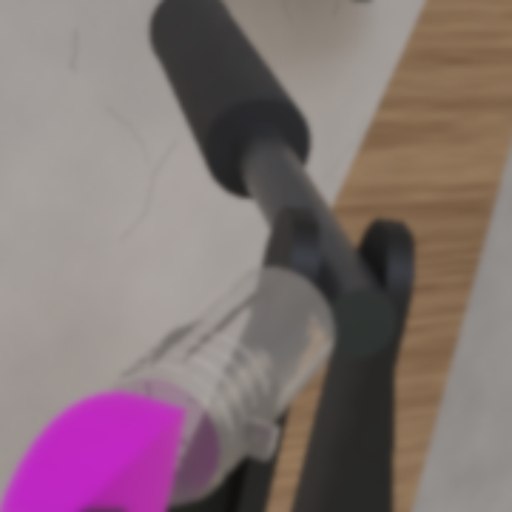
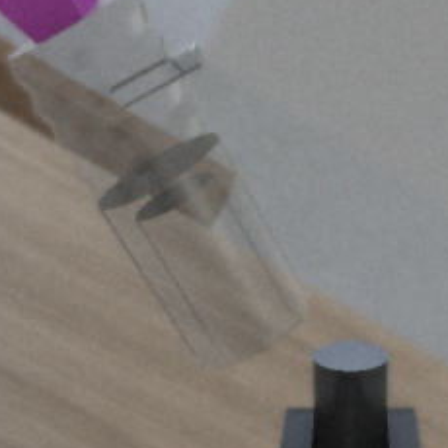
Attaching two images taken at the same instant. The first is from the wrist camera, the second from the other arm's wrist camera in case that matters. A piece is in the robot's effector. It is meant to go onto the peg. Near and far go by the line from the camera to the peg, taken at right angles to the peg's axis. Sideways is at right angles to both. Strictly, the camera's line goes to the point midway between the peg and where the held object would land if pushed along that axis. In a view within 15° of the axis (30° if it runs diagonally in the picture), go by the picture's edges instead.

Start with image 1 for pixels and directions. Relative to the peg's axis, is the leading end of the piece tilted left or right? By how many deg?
right, 23.3 degrees
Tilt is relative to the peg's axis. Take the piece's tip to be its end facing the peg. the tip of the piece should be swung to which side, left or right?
left
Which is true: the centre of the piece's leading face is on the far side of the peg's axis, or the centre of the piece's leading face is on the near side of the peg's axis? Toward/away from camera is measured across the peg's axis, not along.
near side
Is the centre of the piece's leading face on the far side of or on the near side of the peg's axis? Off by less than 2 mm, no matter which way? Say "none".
near side
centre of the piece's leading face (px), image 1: (273, 327)
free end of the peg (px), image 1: (359, 323)
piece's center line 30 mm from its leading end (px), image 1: (144, 452)
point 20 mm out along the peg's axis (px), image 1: (408, 408)
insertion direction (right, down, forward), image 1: [0.01, -0.48, 0.88]
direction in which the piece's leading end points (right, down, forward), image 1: [0.46, -0.44, 0.77]
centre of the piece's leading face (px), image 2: (254, 330)
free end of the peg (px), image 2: (350, 355)
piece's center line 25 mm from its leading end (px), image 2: (90, 59)
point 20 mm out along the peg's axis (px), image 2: (350, 119)
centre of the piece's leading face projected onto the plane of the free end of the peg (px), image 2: (255, 357)
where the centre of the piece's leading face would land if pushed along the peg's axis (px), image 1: (268, 318)
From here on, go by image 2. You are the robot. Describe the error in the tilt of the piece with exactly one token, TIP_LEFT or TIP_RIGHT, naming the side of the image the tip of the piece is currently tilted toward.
TIP_RIGHT
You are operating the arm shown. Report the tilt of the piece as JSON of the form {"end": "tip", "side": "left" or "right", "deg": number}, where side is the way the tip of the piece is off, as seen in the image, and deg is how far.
{"end": "tip", "side": "right", "deg": 26.8}
